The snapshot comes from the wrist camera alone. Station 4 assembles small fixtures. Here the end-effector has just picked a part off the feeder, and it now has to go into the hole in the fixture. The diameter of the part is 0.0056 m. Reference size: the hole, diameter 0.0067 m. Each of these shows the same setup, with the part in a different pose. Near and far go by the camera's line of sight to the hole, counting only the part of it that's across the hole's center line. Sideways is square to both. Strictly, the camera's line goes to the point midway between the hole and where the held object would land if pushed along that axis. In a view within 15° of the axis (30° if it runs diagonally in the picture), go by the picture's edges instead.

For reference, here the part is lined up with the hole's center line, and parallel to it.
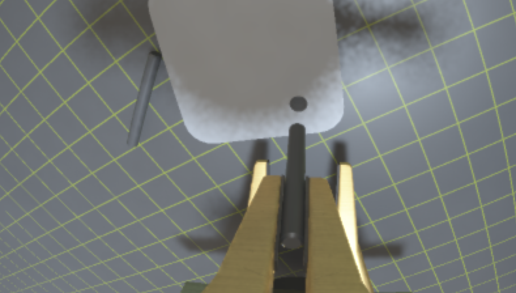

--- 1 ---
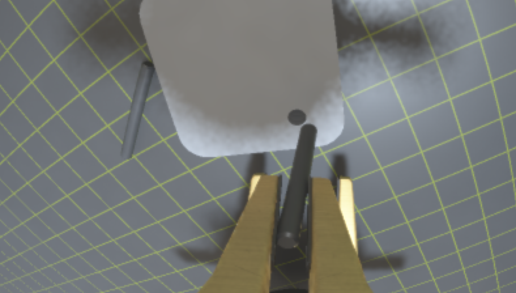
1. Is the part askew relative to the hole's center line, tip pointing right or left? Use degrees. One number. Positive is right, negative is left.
6

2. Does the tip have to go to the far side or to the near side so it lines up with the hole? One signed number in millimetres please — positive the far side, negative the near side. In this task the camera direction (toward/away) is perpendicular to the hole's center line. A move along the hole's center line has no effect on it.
1.3

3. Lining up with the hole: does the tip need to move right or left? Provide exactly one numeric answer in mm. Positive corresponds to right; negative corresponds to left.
-4.2
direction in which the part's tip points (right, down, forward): [0.17, -0.59, 0.79]
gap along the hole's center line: 9.8 mm

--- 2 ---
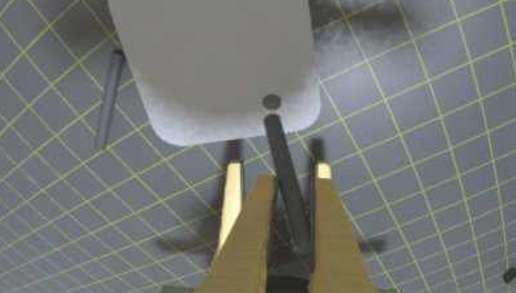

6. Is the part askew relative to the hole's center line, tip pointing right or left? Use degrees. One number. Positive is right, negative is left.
-11

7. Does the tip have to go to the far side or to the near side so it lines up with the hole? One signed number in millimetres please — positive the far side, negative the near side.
0.0

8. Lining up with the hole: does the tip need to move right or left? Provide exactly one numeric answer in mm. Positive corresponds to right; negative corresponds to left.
0.0
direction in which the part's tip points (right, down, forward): [-0.18, -0.70, 0.69]
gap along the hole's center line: 10.3 mm

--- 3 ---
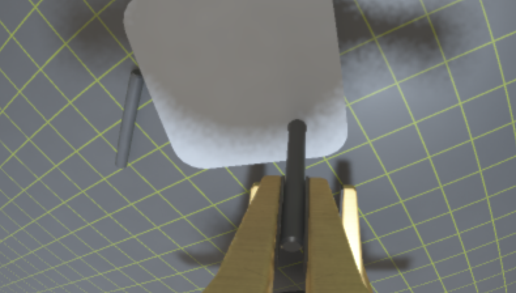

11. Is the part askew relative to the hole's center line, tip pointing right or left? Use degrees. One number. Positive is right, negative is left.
0

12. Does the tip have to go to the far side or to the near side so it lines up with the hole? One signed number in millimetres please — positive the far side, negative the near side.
1.4

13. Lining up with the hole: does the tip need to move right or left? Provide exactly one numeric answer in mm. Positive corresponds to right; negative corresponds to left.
-0.1
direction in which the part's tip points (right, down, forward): [0.07, -0.64, 0.76]
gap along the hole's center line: 0.2 mm

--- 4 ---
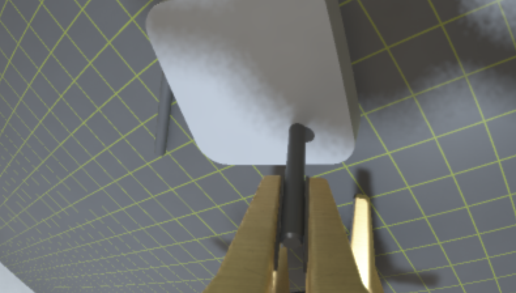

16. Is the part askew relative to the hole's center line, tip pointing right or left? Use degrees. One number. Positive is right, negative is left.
-12

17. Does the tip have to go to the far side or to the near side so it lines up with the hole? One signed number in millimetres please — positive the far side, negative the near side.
2.1

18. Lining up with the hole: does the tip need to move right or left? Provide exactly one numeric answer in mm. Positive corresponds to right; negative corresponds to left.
3.0
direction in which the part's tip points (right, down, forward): [0.07, -0.60, 0.80]
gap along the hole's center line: 1.6 mm

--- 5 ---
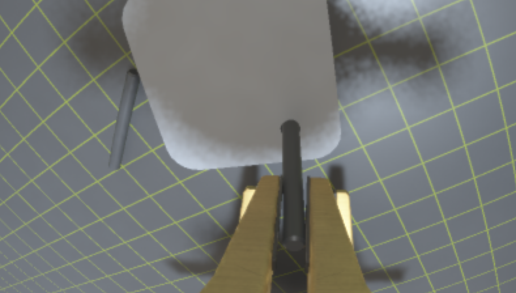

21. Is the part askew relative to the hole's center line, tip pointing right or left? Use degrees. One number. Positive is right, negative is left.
-3

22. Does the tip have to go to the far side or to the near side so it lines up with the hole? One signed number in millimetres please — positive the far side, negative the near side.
1.7

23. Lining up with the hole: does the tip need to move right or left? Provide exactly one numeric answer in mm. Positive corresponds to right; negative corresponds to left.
-0.1
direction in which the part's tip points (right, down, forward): [0.01, -0.64, 0.77]
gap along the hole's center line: 0.5 mm

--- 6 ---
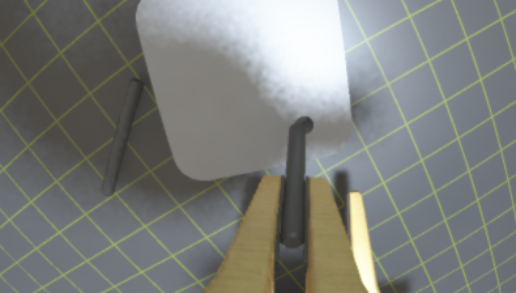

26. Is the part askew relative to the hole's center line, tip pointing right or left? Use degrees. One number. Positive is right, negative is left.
13

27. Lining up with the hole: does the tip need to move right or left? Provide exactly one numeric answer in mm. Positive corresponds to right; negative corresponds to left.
2.5
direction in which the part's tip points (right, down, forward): [0.07, -0.60, 0.80]
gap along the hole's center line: 1.7 mm

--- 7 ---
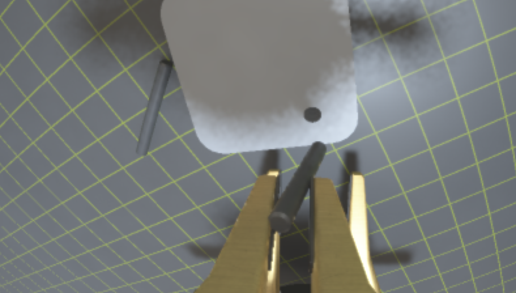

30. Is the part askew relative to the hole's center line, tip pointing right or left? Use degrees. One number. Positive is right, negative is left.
11

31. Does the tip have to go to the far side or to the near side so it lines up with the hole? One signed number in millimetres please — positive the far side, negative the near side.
-3.7

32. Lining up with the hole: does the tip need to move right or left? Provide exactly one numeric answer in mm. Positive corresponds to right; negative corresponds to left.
-1.9
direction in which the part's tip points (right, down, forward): [0.28, -0.37, 0.89]
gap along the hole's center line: 16.1 mm
